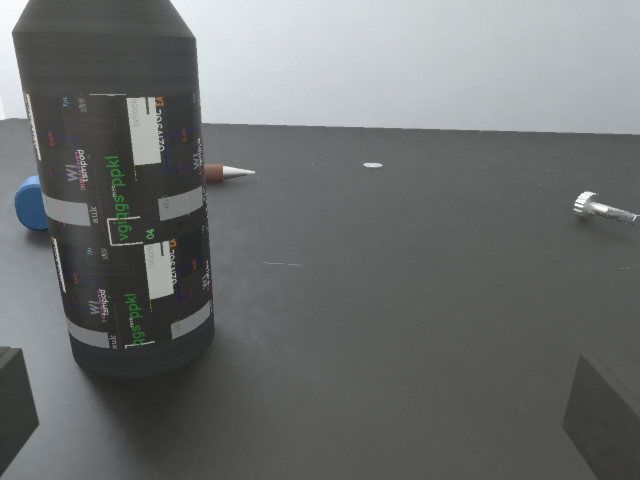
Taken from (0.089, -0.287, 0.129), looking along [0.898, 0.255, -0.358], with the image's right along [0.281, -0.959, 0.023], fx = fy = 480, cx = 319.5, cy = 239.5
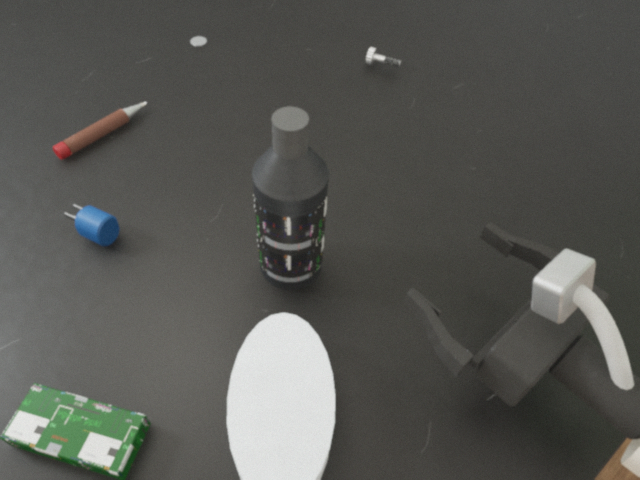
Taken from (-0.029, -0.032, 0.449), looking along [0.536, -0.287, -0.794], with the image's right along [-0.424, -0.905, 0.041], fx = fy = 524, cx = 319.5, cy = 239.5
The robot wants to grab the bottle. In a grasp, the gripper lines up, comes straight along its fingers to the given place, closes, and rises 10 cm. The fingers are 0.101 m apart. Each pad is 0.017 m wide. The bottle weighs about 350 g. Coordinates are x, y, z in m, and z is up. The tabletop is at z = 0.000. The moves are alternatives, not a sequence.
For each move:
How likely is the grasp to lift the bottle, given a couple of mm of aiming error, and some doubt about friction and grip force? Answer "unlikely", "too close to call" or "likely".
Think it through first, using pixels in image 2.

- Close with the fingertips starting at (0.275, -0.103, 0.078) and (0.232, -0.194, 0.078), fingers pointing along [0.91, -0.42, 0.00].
Open fingertips: (231, 219) and (342, 222)
Their height above the table: 0.078 m
Way in: clear.
The fingers overlap it by 0.026 m from their tips.
Width at the pads: 0.062 m
Once gripped, the pads press on it about 15° from head-on.
Weight: about 350 g
Center of mass: (290, 215)
The pads can hold that.
Answer: likely

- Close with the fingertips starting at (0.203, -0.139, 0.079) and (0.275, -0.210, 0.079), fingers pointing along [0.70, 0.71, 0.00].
Open fingertips: (300, 264) and (337, 185)
Their height above the table: 0.079 m
Way in: clear.
The fingers overlap it by 0.004 m from their tips.
They meet a corner or a slope.
That's too steep for friction to hold.
Answer: unlikely

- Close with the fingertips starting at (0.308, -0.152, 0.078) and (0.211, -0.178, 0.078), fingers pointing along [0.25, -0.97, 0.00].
Open fingertips: (269, 179) and (336, 245)
Their height above the table: 0.078 m
Way in: clear.
The fingers overlap it by 0.044 m from their tips.
Width at the pads: 0.063 m
Once gripped, the pads press on it head-on.
Weight: about 350 g
Center of mass: (290, 215)
The pads can hold that.
Answer: likely
